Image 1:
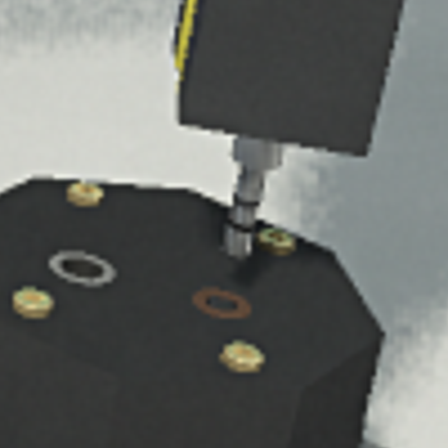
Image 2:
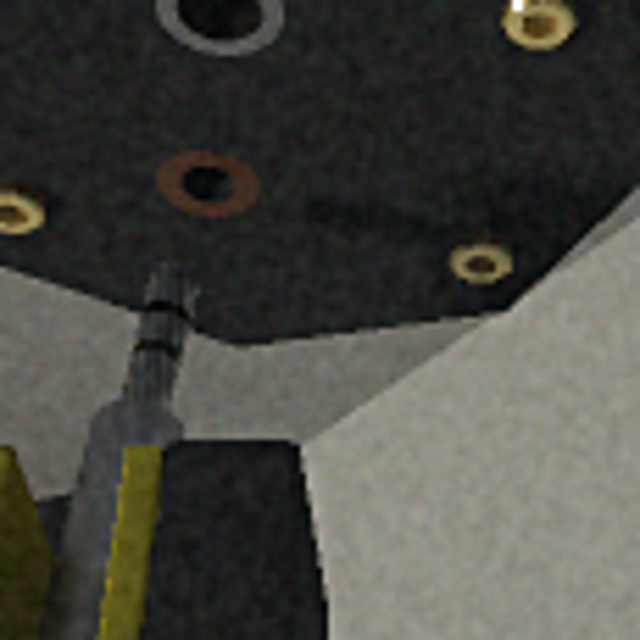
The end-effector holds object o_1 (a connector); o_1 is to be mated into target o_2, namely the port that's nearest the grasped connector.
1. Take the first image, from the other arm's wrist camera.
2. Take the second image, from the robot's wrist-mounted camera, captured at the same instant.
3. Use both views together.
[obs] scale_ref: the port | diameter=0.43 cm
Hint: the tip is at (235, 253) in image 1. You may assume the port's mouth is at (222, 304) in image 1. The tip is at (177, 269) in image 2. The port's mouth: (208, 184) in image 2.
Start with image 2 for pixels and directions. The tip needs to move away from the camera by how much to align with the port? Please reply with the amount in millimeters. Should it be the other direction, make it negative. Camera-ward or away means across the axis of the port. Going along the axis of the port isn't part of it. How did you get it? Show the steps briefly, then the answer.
Image 2: tip at (177, 269), port at (208, 184)
Image 1: tip at (235, 253), port at (222, 304)
Let g be the gap along the axis, d the offset away from image 2's camera, and s the offset to the right in image 2
s ≈ -1.4 mm
In image 2 it looks 6.5 mm out along the axis: 0.77 g + 0.63 d = 6.5
In image 1 it looks 0.3 mm across the axis (right is positive): 1.0 d + 0.08 s = 0.3
Solving: g = 8.1 mm, d = 0.4 mm
Answer: -0.4
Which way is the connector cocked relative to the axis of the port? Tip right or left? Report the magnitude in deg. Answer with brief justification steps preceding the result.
Tip at (177, 269)
30 mm back along its center line: (89, 631)
If it were straight, that would be at (127, 633)
The difference has a component of 37.9 px left
At about 15.6 px/mm, that's 37.9 / 15.6 = 2.4 mm
Its back end leans asin(2.4 / 30) = 5° that way, so its tip points right
Answer: 5 deg right
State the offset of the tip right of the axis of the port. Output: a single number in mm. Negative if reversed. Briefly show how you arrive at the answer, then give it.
Tip at (177, 269), port at (208, 184)
Gap along the axis ≈ 8.1 mm
Pushed straight in, it lands at (188, 184)
Its miss has a component of 19.2 px left
Scale that way ≈ 13.28 px/mm
Offset = 19.2 / 13.28 = 1.4 mm
Answer: -1.4
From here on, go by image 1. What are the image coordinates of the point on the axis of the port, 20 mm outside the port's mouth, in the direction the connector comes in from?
(251, 165)
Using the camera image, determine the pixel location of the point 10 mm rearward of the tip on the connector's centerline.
(249, 186)
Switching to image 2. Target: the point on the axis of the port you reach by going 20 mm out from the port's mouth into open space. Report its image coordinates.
(180, 401)
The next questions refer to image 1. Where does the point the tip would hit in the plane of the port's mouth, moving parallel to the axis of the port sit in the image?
(223, 309)
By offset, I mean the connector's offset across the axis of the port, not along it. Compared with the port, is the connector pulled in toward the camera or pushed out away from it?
Pulled in
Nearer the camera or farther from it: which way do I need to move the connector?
Farther from it.
